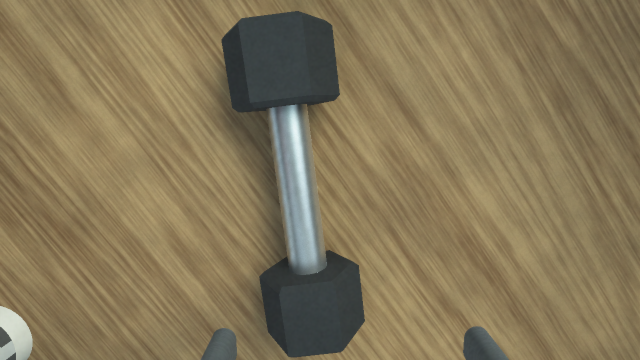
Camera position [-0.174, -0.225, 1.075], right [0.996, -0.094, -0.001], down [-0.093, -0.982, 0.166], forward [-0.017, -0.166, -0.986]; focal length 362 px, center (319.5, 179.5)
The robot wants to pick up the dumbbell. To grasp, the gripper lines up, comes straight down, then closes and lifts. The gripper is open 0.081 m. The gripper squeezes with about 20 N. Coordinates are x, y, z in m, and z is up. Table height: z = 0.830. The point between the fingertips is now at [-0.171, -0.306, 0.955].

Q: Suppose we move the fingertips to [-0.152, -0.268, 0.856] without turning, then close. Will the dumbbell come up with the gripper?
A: No

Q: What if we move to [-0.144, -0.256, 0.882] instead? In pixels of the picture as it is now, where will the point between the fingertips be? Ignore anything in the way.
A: [381, 171]
